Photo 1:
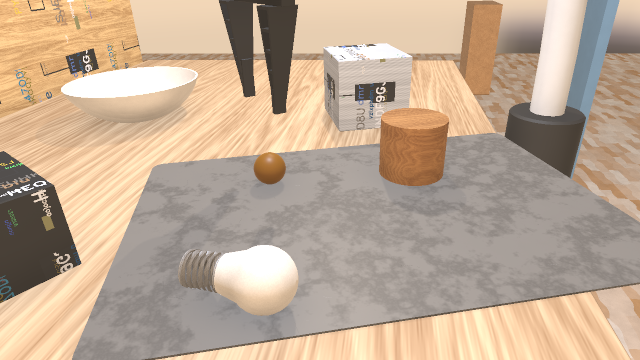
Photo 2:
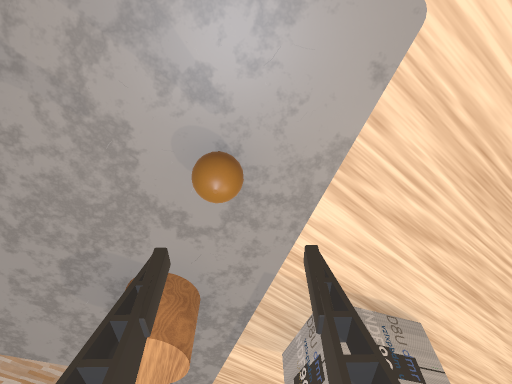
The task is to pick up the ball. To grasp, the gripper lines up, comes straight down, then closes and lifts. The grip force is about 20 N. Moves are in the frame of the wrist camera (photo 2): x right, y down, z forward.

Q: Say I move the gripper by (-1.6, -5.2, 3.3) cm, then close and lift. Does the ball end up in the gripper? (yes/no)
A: no

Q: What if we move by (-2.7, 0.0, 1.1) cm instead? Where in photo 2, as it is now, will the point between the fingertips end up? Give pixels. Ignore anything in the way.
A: (185, 250)

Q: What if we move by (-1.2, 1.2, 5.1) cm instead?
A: (221, 258)

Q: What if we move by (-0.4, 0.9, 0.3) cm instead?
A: (228, 271)

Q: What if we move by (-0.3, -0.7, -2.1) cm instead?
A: (225, 248)
